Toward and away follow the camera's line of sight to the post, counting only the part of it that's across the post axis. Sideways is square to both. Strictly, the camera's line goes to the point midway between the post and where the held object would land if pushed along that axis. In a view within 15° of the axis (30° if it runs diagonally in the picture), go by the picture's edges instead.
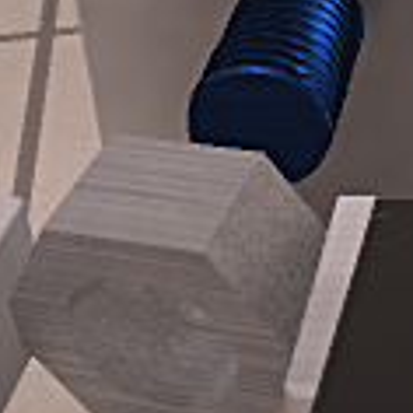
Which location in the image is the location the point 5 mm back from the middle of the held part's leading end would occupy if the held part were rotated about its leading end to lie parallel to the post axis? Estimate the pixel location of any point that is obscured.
(194, 292)

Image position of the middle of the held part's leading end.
(214, 242)

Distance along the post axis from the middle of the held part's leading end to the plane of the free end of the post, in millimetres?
12.8 mm

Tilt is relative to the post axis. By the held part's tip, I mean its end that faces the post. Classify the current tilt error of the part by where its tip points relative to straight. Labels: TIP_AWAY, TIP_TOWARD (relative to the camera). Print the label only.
TIP_TOWARD

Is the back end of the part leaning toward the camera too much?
No

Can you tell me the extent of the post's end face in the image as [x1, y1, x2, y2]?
[185, 69, 329, 190]

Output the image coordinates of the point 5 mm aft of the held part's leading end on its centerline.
(178, 301)

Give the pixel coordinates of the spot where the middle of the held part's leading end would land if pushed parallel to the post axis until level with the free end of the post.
(257, 132)

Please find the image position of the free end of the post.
(257, 131)

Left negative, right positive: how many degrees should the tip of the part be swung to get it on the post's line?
-8°

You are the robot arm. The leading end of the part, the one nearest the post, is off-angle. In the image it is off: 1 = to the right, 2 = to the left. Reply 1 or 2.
1

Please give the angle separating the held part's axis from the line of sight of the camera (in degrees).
51°
